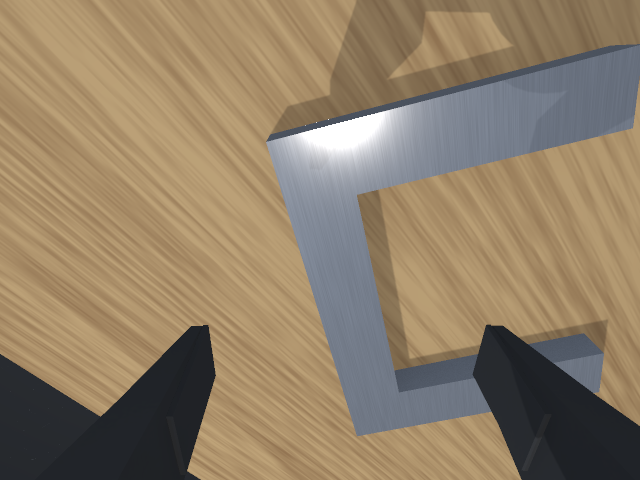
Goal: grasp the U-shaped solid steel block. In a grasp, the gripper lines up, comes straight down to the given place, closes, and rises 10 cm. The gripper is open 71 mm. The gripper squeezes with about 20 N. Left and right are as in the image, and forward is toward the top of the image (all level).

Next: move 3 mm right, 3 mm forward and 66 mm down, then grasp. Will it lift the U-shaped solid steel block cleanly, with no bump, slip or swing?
No

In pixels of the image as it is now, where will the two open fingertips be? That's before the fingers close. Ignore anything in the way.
(255, 232) and (423, 233)
